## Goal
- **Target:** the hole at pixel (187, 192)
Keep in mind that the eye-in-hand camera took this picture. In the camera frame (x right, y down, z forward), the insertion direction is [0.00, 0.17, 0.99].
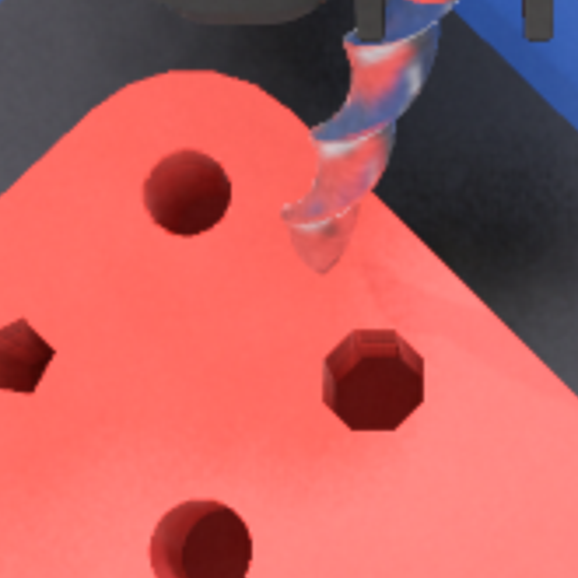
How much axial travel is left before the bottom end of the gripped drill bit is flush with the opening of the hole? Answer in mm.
Hard to tell when looking along the axis: about 2 to 20 mm. A side view would help.
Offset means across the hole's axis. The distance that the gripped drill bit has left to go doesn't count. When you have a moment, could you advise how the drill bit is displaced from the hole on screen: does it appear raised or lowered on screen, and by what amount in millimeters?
Lowered, 4.6 mm
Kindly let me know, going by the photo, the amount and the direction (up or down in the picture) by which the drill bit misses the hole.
Down, 4.6 mm
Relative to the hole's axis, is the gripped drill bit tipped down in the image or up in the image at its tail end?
up
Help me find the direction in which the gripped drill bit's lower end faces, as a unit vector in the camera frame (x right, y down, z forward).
[-0.21, 0.36, 0.91]
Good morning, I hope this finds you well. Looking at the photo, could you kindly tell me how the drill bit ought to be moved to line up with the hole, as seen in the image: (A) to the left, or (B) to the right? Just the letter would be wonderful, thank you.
A
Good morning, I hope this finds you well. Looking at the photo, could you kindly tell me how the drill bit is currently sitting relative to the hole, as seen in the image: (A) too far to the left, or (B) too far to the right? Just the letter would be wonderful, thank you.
B
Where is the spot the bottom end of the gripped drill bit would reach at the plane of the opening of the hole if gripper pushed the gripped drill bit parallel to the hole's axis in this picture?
[312, 250]
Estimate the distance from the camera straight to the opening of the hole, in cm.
17.0 cm
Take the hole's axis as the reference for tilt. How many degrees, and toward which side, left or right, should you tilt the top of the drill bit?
12 degrees, left
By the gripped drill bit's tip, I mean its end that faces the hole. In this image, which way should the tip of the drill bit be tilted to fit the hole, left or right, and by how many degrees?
Right, 12 degrees
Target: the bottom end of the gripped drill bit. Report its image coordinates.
[308, 241]
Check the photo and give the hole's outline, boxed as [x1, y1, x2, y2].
[144, 150, 230, 235]
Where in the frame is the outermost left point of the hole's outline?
[144, 192]
